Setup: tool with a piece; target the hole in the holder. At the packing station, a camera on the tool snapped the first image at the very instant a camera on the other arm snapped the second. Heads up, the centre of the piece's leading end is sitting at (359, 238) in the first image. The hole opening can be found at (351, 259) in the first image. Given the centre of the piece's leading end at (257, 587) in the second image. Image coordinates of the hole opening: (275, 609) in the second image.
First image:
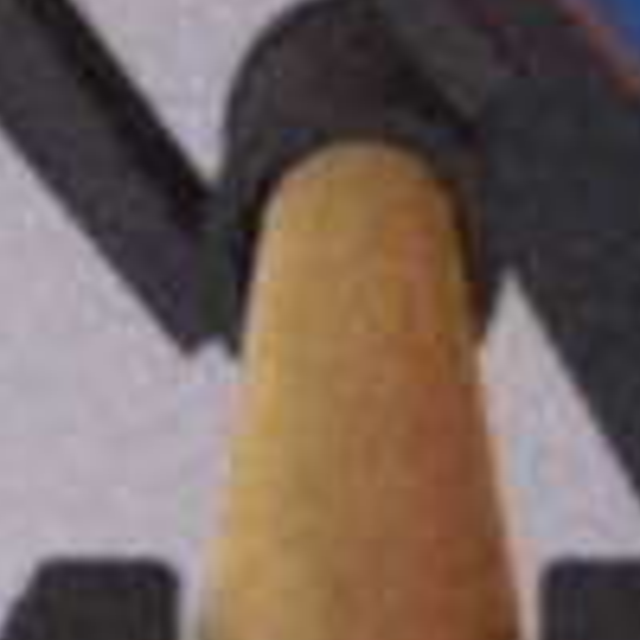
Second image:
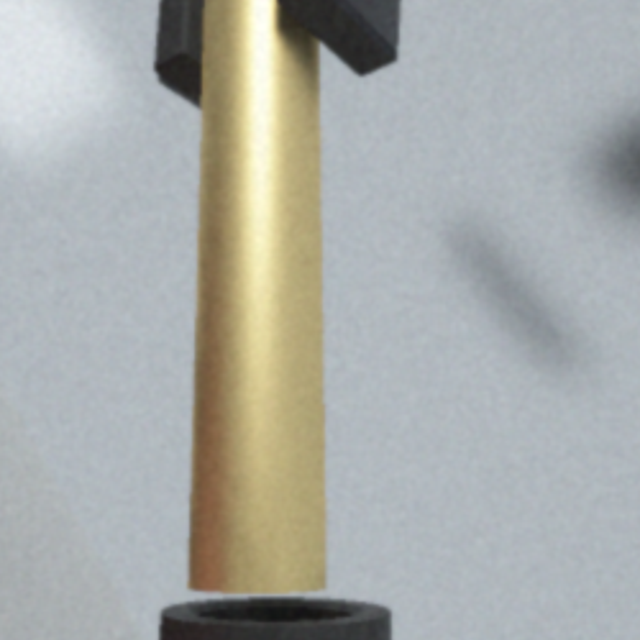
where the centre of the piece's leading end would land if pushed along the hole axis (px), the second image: (257, 610)
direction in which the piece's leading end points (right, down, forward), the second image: [0.00, 0.97, -0.23]
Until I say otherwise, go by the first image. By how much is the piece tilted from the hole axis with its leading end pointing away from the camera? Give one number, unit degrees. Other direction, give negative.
-1
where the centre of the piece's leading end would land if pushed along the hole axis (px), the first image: (359, 229)
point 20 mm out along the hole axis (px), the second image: (276, 409)
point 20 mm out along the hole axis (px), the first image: (346, 358)
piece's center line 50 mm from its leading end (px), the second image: (260, 130)
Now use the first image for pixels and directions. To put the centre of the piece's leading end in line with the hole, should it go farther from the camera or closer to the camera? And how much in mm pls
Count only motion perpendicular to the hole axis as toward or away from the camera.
farther, 2.1 mm
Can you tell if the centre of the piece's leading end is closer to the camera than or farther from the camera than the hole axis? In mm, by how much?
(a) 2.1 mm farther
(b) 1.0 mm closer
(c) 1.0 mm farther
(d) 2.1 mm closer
d
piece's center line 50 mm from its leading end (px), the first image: (358, 588)
